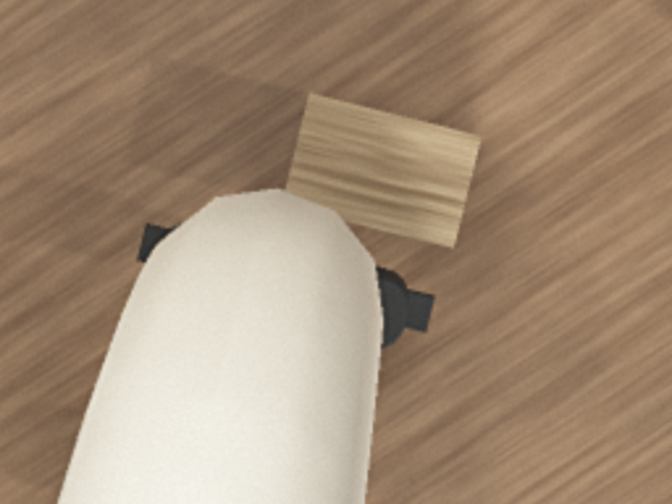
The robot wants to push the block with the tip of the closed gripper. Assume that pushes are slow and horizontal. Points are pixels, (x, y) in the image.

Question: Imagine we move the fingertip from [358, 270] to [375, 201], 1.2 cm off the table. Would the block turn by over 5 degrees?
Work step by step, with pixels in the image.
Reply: In the image, it goes mostly up.
The center of mass is at [381, 169].
The push's line passes through the center of mass.
Pushing up, through the center of mass, slides it with almost no turn.
Answer: No
